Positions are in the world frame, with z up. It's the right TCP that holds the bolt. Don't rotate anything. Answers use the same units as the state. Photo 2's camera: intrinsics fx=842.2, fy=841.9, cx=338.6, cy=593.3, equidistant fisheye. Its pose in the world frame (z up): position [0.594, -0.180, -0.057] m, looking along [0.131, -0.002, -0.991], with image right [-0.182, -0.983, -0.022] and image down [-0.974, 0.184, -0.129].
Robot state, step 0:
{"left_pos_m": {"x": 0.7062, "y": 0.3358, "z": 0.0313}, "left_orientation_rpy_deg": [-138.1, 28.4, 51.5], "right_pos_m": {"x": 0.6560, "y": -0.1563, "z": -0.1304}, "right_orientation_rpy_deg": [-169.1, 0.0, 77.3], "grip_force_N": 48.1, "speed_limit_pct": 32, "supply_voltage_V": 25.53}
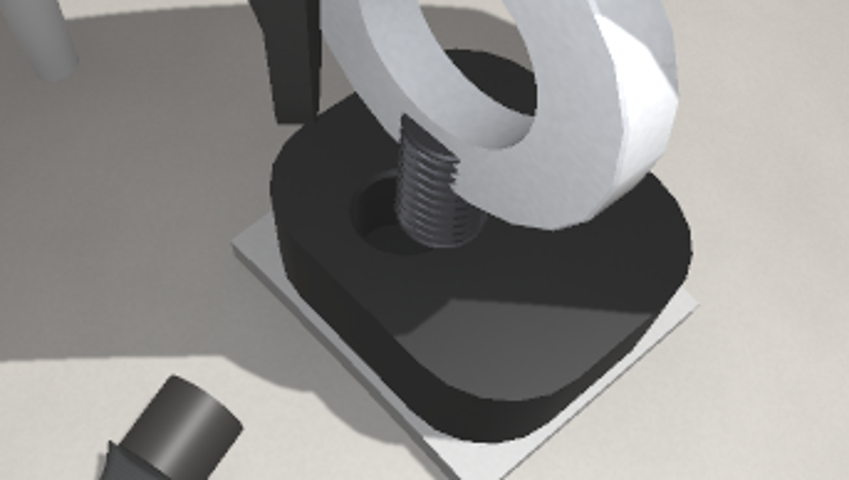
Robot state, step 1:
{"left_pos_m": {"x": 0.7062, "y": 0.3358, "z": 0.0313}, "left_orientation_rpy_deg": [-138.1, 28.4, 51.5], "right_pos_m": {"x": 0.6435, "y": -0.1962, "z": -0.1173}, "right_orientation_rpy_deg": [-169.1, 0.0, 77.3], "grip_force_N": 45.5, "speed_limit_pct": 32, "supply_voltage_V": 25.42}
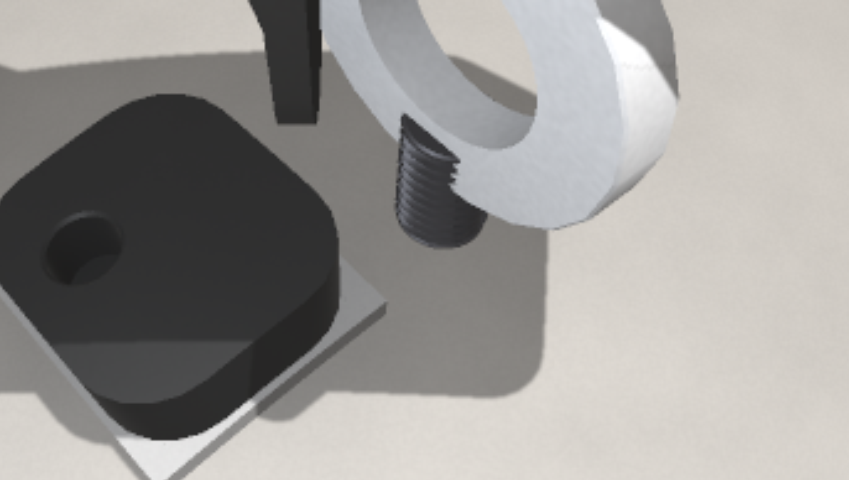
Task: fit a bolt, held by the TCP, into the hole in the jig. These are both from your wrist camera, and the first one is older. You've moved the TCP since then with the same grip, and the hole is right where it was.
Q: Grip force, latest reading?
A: 45.5 N
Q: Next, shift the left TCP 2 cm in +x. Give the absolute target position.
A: {"x": 0.7262, "y": 0.3358, "z": 0.0313}
